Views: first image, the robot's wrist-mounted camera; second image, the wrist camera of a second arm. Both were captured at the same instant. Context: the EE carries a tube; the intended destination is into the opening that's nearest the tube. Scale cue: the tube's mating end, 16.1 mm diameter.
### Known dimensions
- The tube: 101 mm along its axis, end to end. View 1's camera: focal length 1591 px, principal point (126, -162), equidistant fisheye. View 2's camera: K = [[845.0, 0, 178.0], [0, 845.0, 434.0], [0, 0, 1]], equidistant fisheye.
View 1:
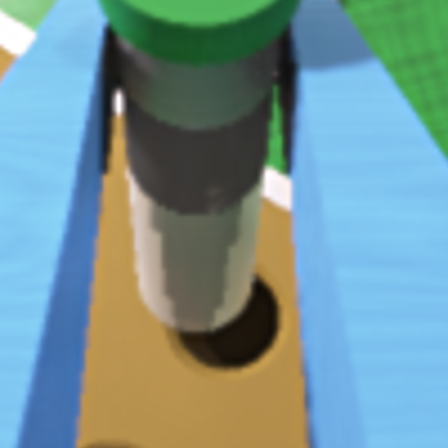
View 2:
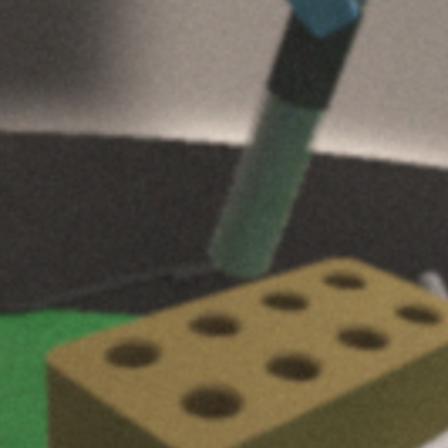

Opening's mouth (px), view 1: (226, 317)
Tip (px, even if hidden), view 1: (195, 279)
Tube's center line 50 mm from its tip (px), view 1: (197, 149)
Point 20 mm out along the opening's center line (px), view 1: (213, 313)
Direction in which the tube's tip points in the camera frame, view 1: [0.04, 0.55, 0.84]
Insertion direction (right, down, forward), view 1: [0.16, 0.33, 0.93]
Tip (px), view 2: (237, 262)
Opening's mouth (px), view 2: (210, 400)
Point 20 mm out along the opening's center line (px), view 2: (215, 339)
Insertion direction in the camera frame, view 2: [-0.06, 0.84, 0.55]
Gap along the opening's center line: 44.1 mm
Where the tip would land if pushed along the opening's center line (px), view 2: (223, 402)
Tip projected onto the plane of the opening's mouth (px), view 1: (226, 294)
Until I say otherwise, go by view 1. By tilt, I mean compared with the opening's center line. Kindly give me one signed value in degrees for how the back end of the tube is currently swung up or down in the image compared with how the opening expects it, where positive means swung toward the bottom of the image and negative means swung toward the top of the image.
-14°
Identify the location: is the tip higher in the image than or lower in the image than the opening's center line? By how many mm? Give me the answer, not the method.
Higher, 4.0 mm
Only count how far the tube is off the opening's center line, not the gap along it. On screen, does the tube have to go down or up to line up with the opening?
Down
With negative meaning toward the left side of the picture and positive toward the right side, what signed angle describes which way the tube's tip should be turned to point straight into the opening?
+7°
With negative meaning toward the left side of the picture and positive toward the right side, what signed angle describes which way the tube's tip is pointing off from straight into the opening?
-7°
